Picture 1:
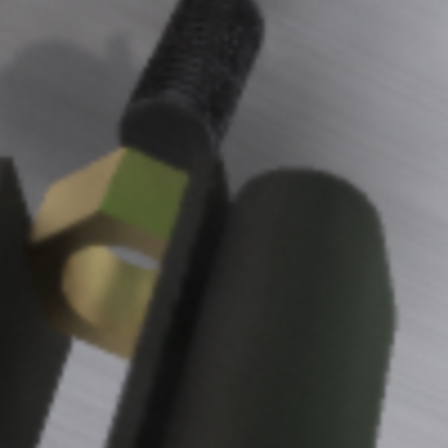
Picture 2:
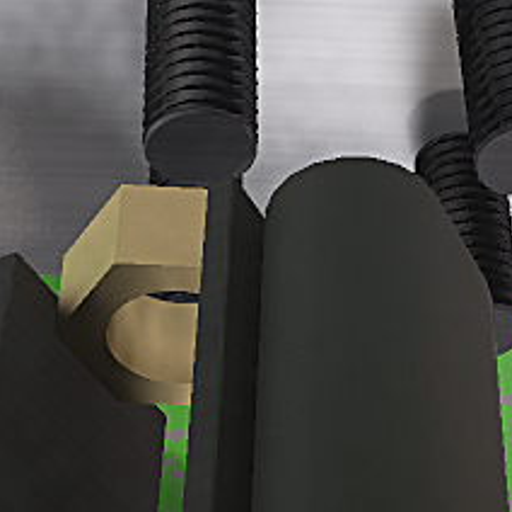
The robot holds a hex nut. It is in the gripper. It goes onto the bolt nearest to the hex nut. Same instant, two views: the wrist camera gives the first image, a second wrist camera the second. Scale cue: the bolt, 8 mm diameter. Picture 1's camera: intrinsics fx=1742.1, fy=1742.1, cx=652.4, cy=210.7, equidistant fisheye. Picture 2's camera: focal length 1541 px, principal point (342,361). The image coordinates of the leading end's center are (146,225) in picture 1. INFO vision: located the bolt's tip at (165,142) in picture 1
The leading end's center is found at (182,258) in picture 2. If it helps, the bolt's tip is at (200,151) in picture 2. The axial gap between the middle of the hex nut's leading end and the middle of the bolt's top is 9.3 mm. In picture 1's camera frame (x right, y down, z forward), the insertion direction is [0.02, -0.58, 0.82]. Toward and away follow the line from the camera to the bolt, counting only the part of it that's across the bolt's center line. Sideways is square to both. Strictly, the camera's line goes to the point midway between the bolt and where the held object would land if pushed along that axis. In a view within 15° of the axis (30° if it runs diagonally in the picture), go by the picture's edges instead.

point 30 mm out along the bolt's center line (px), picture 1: (51,411)
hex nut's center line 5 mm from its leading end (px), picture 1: (128,274)
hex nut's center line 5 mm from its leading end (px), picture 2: (178,316)
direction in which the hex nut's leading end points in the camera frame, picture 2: [-0.03, -0.76, 0.64]
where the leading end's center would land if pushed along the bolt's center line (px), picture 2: (183,147)
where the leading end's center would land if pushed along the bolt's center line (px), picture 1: (177,152)

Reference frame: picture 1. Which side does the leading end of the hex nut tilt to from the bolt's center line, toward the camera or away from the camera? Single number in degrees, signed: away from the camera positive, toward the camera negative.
-6

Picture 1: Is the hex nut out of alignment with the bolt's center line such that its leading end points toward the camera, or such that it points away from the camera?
toward

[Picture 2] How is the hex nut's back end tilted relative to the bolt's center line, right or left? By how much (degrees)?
left, 2°

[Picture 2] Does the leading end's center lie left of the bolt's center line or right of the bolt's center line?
left

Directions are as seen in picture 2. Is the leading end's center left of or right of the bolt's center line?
left
